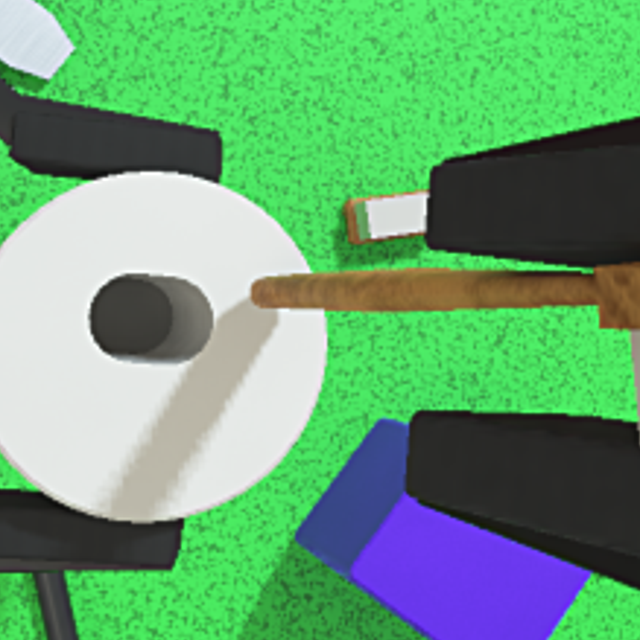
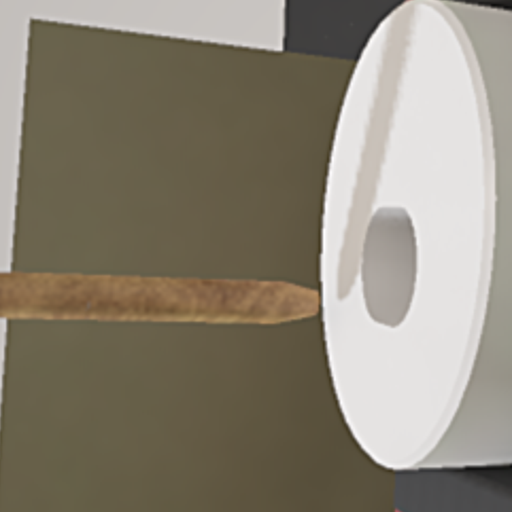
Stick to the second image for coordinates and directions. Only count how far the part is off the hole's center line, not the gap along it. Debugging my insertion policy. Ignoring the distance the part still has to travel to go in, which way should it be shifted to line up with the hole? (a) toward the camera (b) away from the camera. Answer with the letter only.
a

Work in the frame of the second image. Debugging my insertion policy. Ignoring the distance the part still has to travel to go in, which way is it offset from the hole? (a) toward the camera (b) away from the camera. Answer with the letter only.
b

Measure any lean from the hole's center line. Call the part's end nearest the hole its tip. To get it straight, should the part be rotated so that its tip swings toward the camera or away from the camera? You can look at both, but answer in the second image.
Away from the camera

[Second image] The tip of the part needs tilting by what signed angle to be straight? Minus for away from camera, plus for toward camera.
-2°

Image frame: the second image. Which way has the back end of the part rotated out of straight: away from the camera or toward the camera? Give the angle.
Away from the camera, 2°

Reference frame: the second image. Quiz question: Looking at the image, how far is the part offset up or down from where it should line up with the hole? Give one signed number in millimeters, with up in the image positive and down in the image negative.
-4.4 mm
